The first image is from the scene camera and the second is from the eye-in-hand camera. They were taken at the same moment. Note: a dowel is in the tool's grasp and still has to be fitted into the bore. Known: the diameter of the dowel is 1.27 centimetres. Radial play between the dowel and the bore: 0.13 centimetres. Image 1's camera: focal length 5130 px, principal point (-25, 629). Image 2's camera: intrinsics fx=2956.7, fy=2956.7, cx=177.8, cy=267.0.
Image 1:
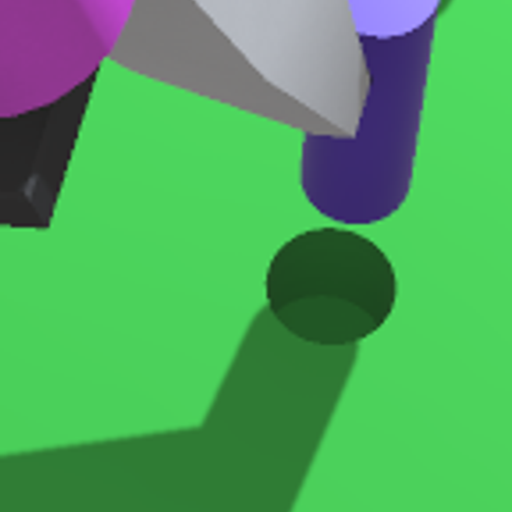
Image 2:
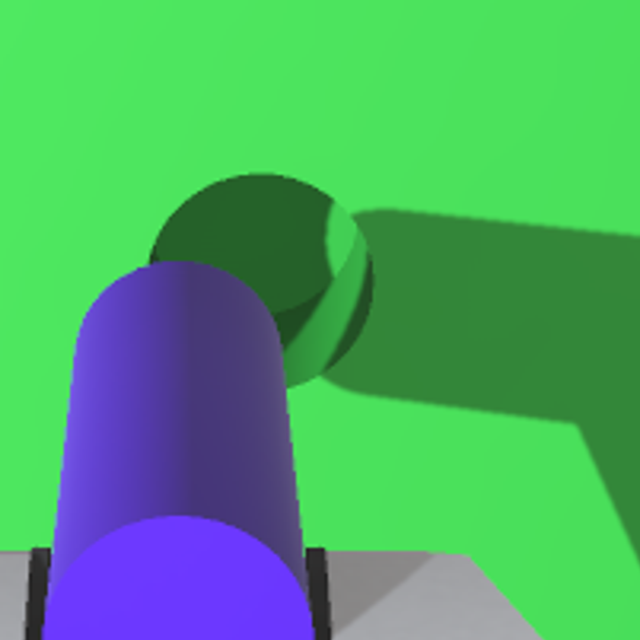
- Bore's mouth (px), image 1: (331, 286)
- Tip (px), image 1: (355, 175)
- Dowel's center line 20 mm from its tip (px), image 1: (366, 90)
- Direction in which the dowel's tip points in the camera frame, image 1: [0.01, 0.39, 0.92]
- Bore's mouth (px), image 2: (259, 284)
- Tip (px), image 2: (178, 360)
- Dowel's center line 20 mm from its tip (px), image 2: (178, 473)
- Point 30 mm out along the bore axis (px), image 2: (273, 431)
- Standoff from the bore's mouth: 18 mm
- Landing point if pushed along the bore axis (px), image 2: (178, 278)
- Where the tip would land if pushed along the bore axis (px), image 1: (346, 247)

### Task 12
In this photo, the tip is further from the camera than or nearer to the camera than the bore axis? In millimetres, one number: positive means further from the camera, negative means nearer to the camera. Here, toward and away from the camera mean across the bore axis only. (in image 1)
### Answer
5

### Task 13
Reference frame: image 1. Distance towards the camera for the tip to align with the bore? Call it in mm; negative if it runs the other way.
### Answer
5

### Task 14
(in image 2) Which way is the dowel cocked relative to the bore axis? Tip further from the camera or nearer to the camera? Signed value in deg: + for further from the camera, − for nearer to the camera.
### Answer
0
